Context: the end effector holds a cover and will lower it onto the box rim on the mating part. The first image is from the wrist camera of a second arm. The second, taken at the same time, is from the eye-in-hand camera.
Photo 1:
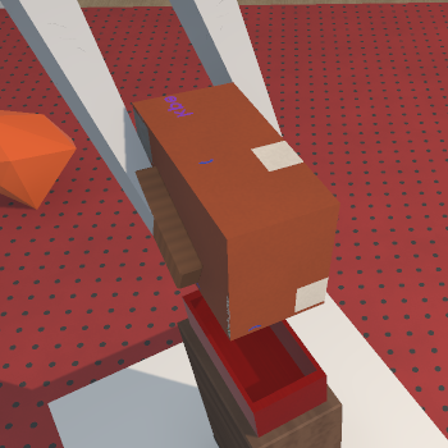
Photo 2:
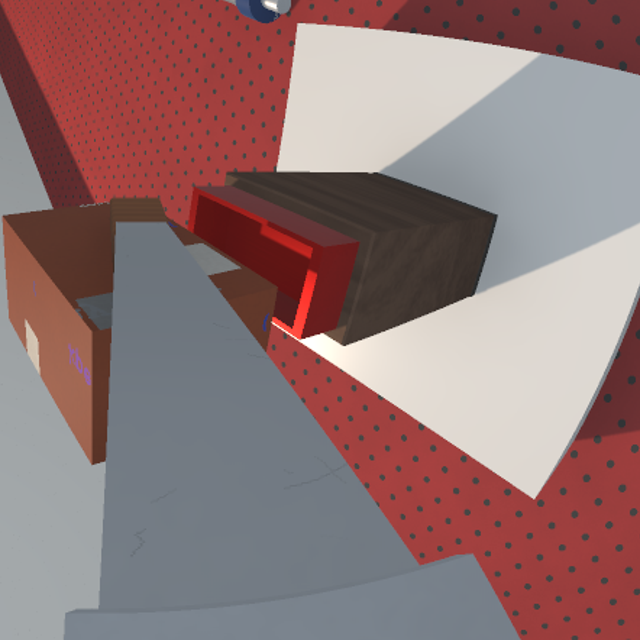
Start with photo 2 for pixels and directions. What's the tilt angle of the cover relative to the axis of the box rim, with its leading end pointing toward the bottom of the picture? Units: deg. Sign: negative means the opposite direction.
-3.3
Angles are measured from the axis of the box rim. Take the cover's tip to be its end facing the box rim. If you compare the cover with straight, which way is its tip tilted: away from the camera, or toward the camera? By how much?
Toward the camera, 5.4 degrees
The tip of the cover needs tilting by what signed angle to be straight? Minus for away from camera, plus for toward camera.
-5.4°
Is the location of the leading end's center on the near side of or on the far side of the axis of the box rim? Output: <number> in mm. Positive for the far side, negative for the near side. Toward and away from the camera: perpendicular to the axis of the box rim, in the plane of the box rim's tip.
-7
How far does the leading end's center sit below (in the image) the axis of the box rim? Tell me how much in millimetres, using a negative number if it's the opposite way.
+6
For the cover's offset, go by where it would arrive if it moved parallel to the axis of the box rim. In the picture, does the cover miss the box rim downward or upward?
It misses downward in the picture.
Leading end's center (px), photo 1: [233, 255]
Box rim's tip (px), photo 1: [250, 333]
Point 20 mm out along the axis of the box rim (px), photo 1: [242, 286]
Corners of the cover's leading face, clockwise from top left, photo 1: [149, 210], [235, 186], [324, 304], [230, 341]
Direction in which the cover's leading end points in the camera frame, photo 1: [-0.12, 0.63, 0.77]
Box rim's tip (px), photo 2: [242, 255]
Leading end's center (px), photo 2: [191, 292]
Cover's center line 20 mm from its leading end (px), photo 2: [102, 311]
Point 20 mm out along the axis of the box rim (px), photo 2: [175, 264]
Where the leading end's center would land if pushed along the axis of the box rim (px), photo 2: [266, 279]
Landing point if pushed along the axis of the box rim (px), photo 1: [242, 309]
